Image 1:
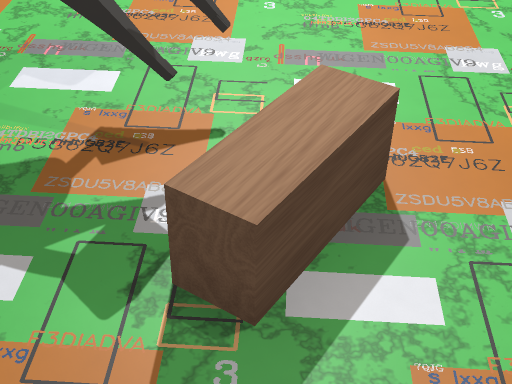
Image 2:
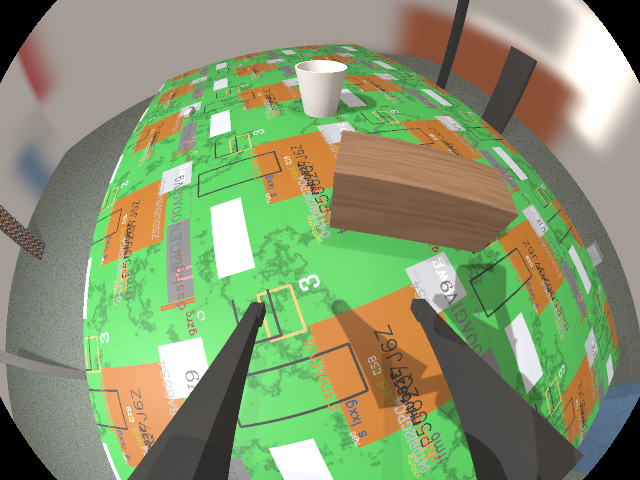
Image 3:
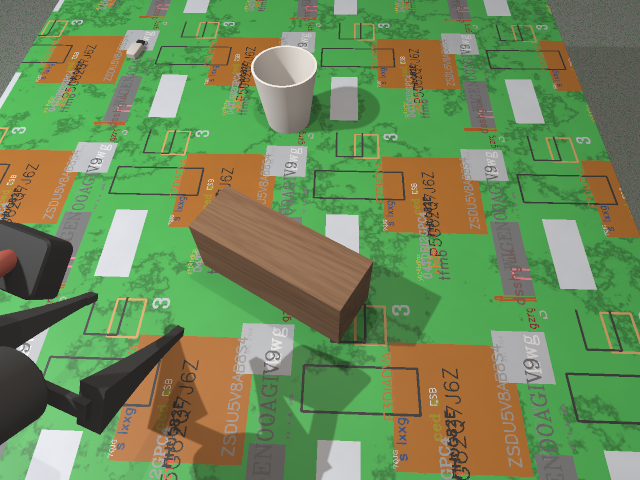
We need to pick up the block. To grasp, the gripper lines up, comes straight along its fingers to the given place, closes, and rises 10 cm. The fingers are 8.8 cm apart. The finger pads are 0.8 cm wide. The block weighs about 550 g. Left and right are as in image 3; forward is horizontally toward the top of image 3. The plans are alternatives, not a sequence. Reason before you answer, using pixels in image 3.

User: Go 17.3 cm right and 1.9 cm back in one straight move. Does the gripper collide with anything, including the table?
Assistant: Path of the gripper's tip: [137, 312] to [320, 330]
Height above the table: 6.9 cm to 6.9 cm
Nothing is in the way.
Answer: No.

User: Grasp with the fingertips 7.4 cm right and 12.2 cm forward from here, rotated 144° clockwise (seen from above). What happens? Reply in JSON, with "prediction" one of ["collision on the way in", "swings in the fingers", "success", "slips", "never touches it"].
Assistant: Open fingertips: [188, 216] and [269, 200]
Their height above the table: 7.0 cm
Way in: clear.
The fingers overlap it by 1.9 cm from their tips.
They meet a corner or a slope.
That's too steep for friction to hold.
Answer: {"prediction": "slips"}

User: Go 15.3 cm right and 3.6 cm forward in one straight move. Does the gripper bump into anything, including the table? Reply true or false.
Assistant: Path of the gripper's tip: [137, 312] to [300, 278]
Height above the table: 6.9 cm to 6.9 cm
After 12.3 cm, a finger hits the block at [314, 300].
Answer: true

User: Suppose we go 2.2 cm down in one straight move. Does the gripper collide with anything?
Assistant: Path of the gripper's tip: [137, 312] to [144, 322]
Height above the table: 6.9 cm to 4.7 cm
Nothing is in the way.
Answer: No

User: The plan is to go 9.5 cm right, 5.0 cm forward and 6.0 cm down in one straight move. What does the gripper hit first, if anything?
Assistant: Path of the gripper's tip: [137, 312] to [250, 293]
Height above the table: 6.9 cm to 1.0 cm
After 11.5 cm, a finger hits the block at [287, 307].
Answer: The block

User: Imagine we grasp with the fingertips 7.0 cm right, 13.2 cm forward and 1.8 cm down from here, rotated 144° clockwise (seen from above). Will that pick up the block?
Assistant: Open fingertips: [189, 219] and [267, 203]
Their height above the table: 5.2 cm
Way in: clear.
The fingers overlap it by 2.1 cm from their tips.
They meet a corner or a slope.
That's too steep for friction to hold.
Answer: No
